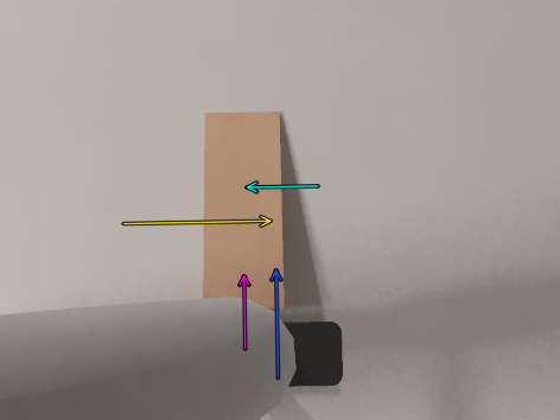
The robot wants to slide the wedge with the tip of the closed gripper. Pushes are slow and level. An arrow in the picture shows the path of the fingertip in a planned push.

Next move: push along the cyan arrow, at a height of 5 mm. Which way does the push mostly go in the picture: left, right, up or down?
left

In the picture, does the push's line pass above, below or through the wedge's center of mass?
Above it

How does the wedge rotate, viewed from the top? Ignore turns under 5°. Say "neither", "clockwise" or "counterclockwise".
counterclockwise
